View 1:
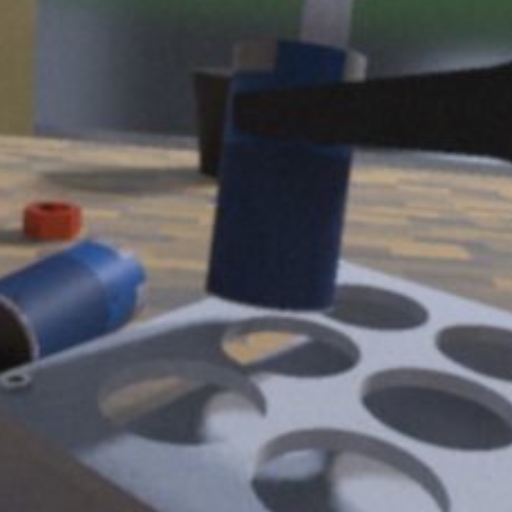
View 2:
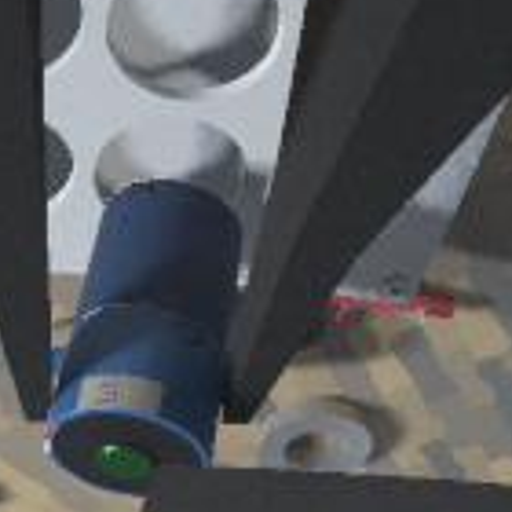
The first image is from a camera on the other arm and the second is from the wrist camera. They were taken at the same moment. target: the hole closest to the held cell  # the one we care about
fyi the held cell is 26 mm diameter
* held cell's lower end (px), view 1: (268, 299)
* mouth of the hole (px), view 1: (290, 344)
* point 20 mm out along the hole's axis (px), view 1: (300, 248)
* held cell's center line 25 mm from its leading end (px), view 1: (284, 176)
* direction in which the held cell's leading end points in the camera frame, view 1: [-0.13, 0.99, 0.03]
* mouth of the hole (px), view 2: (171, 178)
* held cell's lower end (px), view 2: (172, 229)
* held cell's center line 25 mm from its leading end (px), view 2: (151, 331)
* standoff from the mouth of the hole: 7.7 mm
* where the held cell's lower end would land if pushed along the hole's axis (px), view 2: (170, 203)
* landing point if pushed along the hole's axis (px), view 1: (264, 335)

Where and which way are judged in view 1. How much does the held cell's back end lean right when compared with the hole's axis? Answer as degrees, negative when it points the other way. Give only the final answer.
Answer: 1

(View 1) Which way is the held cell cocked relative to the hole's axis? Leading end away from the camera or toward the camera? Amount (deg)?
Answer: toward, 11°

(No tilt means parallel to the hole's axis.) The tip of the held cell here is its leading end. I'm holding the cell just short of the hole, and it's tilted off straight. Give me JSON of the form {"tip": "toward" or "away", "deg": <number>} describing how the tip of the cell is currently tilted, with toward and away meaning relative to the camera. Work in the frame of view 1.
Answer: {"tip": "toward", "deg": 11}

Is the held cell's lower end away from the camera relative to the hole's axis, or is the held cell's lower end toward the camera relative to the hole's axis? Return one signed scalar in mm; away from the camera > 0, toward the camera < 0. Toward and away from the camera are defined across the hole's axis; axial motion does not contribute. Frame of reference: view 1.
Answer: 2.8

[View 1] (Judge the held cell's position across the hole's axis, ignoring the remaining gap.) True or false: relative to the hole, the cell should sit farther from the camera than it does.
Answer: False

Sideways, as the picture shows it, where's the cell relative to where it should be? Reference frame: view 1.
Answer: Too far left

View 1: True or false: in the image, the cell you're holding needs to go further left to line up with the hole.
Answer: False
